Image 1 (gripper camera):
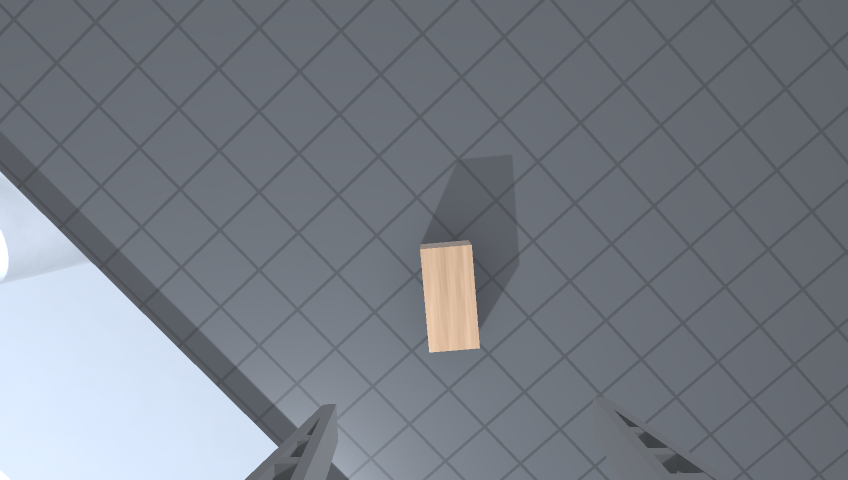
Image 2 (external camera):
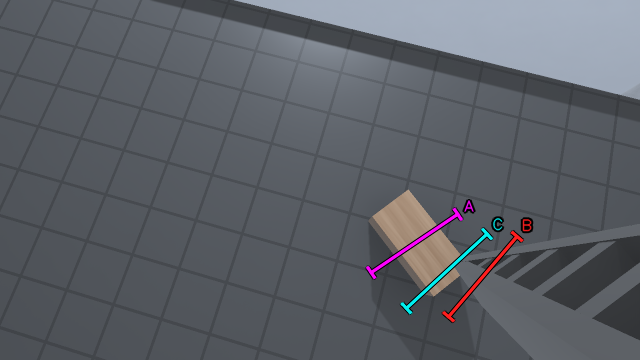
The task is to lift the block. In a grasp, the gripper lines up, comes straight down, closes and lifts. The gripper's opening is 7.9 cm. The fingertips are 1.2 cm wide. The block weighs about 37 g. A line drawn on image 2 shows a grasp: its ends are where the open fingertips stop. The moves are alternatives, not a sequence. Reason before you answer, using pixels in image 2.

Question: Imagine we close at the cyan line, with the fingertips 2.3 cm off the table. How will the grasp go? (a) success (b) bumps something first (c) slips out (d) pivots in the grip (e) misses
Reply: Open fingertips: (406, 308) and (487, 234)
Way in: clear.
The fingers overlap it by 0.4 cm from their tips.
Width at the pads: 3.3 cm
Once gripped, the pads press on it head-on.
Weight: about 37 g
Center of mass: (416, 242), 2.8 cm horizontally from the middle of where it's gripped
The pads can hold that.
Answer: a

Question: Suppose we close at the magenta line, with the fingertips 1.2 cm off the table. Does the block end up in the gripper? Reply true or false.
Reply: Open fingertips: (371, 272) and (457, 214)
Way in: clear.
The fingers overlap it by 1.5 cm from their tips.
Width at the pads: 3.3 cm
Once gripped, the pads press on it head-on.
Weight: about 37 g
Center of mass: (416, 242), 0.1 cm horizontally from the middle of where it's gripped
The pads can hold that.
Answer: true
